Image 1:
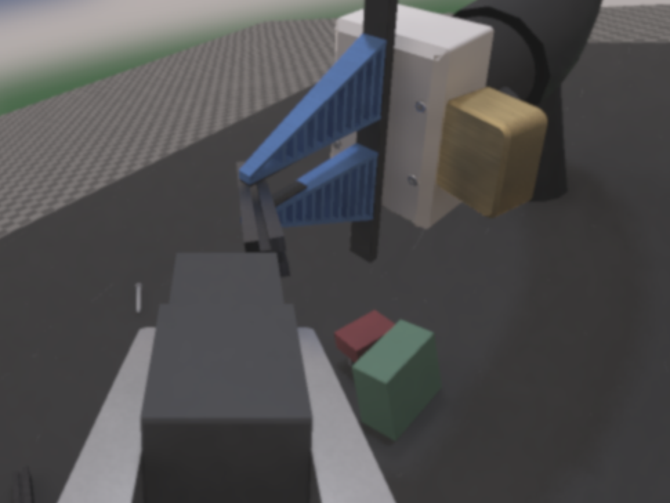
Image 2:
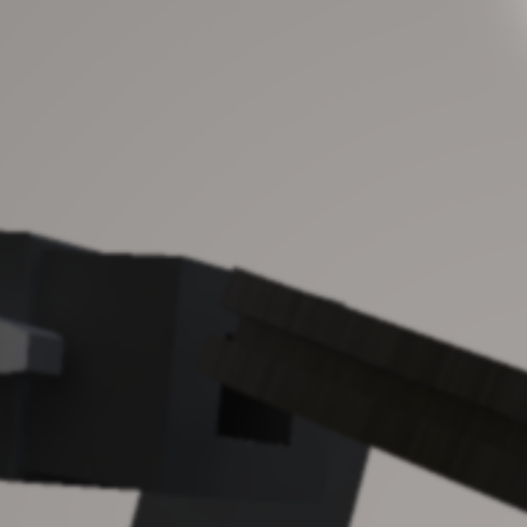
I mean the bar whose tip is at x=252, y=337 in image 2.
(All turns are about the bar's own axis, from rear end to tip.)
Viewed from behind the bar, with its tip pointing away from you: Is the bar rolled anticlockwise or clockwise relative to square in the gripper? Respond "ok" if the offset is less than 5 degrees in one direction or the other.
Clockwise
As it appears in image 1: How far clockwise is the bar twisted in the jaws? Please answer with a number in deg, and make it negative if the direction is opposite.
-6.9
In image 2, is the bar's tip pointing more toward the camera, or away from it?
Away
